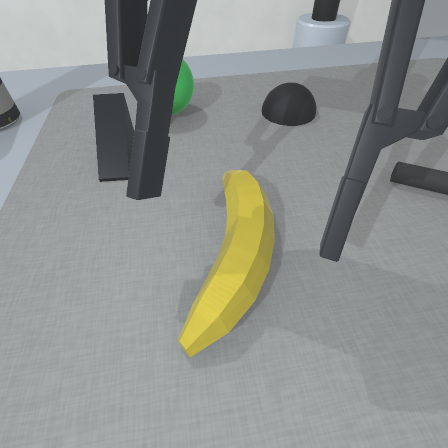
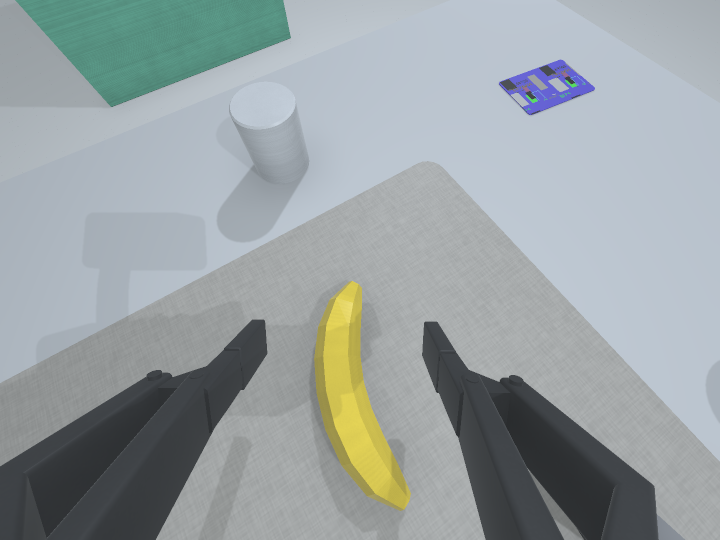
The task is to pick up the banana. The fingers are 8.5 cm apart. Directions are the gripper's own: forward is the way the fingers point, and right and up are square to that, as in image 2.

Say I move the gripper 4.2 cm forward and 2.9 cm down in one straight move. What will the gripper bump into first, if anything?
The table

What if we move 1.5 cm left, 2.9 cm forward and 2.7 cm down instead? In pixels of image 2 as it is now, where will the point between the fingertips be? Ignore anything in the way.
[325, 356]

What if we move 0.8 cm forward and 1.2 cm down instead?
[345, 351]

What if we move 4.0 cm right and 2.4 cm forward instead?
[411, 321]
